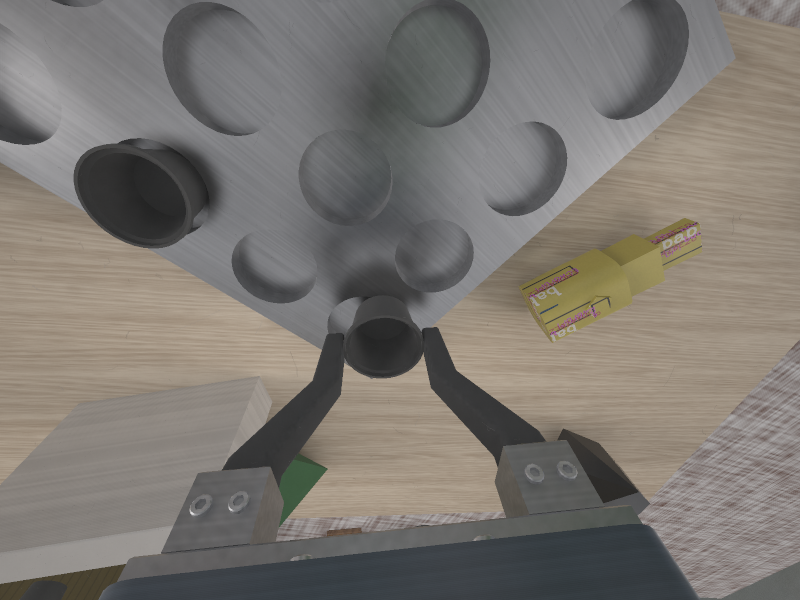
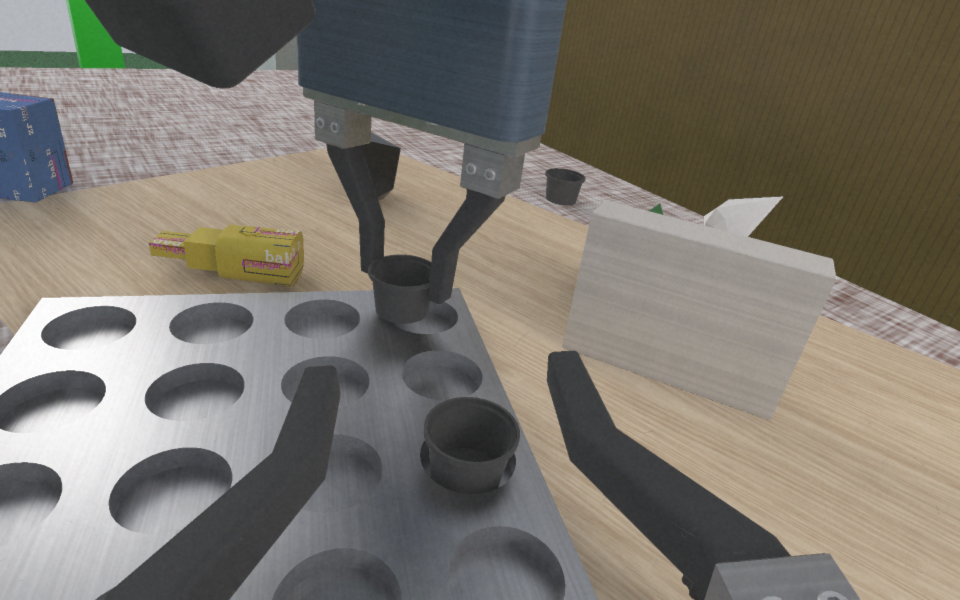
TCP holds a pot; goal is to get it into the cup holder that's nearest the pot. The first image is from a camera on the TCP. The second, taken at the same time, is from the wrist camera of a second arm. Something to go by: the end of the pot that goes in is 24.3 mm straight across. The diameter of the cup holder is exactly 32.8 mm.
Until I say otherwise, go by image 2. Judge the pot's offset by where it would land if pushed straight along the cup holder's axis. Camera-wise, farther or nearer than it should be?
Farther

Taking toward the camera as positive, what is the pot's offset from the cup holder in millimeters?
-1 mm

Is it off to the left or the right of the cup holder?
left

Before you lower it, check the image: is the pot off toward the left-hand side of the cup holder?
Yes
